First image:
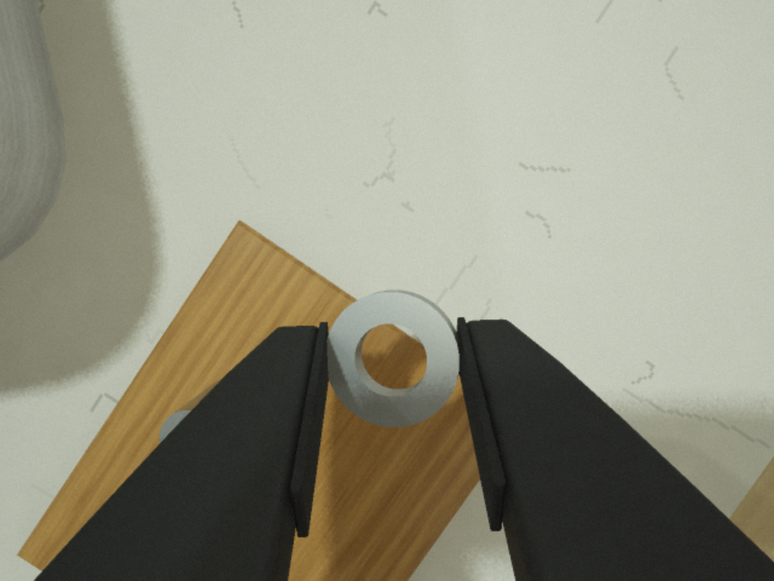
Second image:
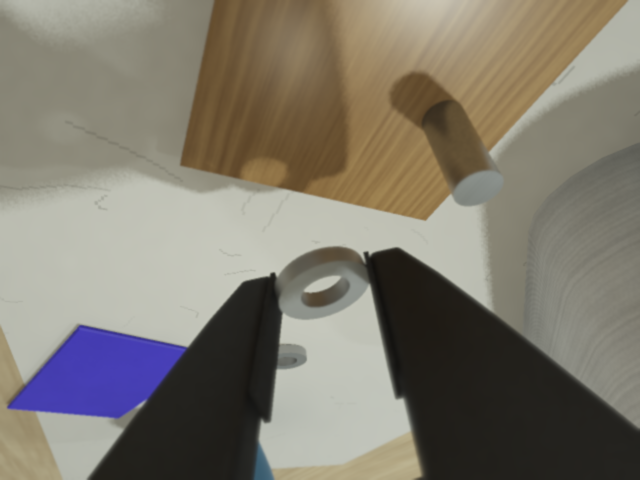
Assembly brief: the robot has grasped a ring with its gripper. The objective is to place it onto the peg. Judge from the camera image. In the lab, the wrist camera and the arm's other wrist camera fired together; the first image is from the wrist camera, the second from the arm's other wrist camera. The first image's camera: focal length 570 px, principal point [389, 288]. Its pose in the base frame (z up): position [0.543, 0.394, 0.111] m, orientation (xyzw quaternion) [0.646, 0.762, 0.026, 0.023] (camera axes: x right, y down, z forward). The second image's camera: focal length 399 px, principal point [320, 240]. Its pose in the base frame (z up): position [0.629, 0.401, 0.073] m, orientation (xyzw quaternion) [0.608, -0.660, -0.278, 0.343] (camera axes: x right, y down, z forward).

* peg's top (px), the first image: [188, 438]
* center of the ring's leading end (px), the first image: [395, 354]
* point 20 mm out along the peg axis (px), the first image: [129, 493]
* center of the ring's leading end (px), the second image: [319, 276]
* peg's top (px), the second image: [478, 189]
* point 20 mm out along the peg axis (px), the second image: [525, 283]
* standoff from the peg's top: 3 mm
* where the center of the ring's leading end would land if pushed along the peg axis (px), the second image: [318, 265]
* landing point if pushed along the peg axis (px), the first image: [395, 351]

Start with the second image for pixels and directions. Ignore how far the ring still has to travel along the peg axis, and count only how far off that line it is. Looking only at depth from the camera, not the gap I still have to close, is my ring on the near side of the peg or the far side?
It's on the far side.

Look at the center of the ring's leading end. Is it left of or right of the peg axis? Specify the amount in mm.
34 mm left

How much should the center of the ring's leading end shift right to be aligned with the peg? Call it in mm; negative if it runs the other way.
34

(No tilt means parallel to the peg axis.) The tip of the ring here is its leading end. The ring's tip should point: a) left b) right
b

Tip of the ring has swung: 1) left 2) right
1

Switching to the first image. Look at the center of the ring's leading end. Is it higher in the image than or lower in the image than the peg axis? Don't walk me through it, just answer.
higher
